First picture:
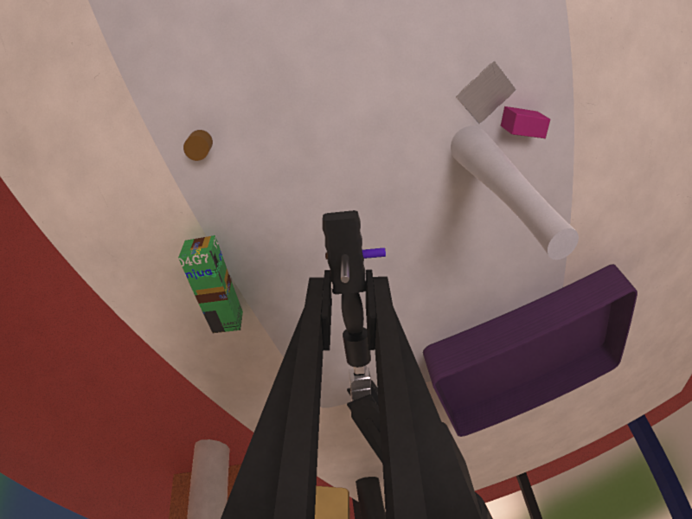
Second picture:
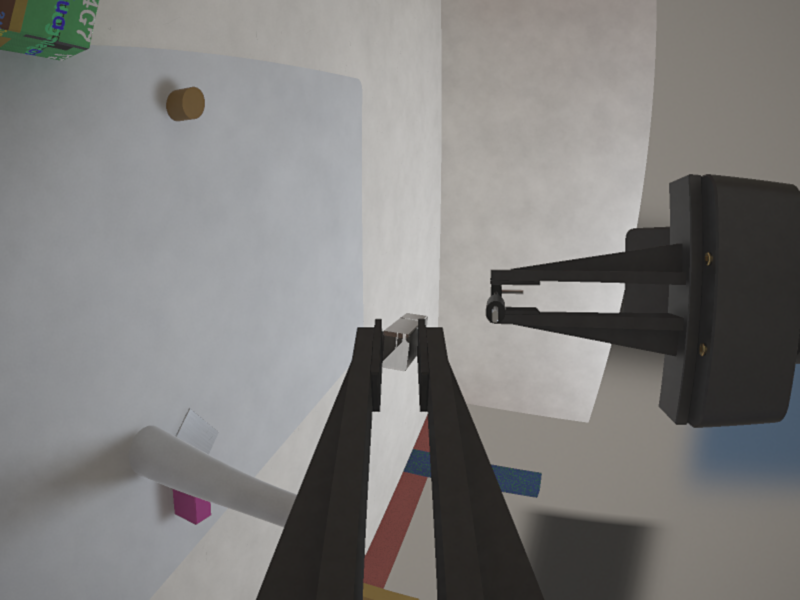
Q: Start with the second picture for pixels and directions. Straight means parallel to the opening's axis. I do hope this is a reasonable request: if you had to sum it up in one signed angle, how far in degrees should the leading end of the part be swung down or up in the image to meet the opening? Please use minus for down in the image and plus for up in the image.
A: +3°

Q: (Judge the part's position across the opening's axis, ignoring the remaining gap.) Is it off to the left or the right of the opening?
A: right

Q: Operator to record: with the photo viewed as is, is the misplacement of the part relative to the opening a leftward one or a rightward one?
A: Rightward

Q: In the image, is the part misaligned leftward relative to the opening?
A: No
